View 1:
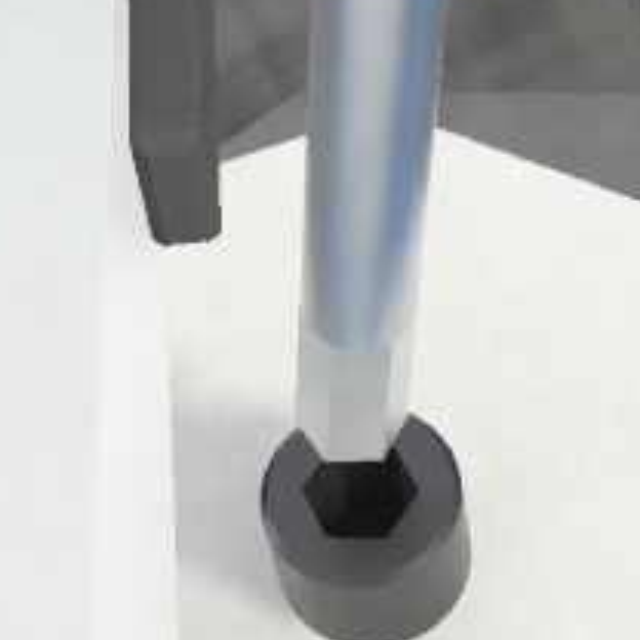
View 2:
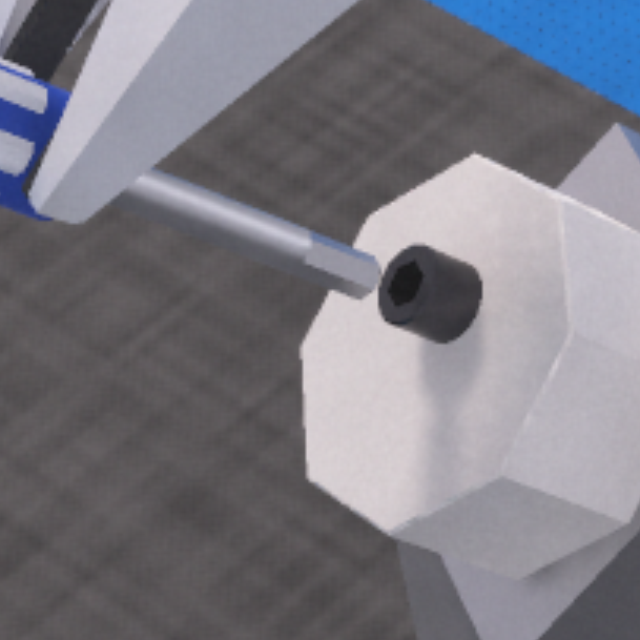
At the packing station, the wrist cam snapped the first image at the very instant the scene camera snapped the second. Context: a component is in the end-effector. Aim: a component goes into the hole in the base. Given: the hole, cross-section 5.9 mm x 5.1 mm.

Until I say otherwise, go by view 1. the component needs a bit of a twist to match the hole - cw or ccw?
cw

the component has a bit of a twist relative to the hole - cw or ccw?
ccw

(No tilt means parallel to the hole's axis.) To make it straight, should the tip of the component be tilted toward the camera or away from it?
The tip should be tilted 3° away from the camera.

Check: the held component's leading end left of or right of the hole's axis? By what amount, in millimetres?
0 mm

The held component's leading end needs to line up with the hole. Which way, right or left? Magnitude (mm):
0 mm

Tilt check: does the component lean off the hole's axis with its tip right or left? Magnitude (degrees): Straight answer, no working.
left, 8 degrees

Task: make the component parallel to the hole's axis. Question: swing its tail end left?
yes

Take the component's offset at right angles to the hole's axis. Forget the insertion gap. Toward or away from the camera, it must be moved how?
Toward the camera
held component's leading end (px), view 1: [350, 422]
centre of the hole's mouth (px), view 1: [360, 490]
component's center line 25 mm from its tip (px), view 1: [373, 90]
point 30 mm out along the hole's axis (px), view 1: [288, 152]
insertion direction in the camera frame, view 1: [0.08, 0.60, 0.79]
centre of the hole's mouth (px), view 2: [405, 283]
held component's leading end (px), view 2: [369, 279]
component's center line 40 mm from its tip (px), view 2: [64, 160]
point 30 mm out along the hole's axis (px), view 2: [207, 200]
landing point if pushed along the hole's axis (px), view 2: [399, 291]
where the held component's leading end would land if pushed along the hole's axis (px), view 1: [360, 467]

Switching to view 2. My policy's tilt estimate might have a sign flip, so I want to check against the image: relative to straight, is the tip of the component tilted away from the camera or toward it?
The tip is tilted toward the camera.
